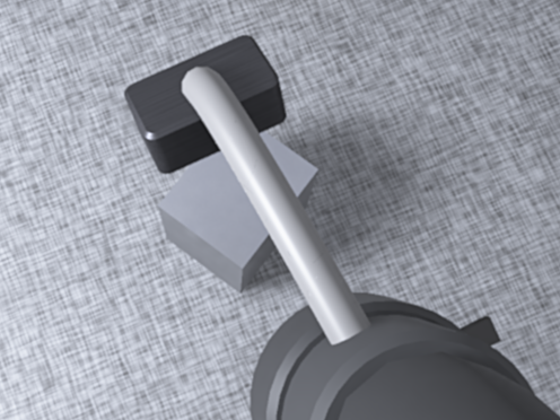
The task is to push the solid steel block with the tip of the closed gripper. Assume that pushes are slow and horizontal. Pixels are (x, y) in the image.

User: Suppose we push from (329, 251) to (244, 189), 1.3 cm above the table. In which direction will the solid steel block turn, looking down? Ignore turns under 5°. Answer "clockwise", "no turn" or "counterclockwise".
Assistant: counterclockwise
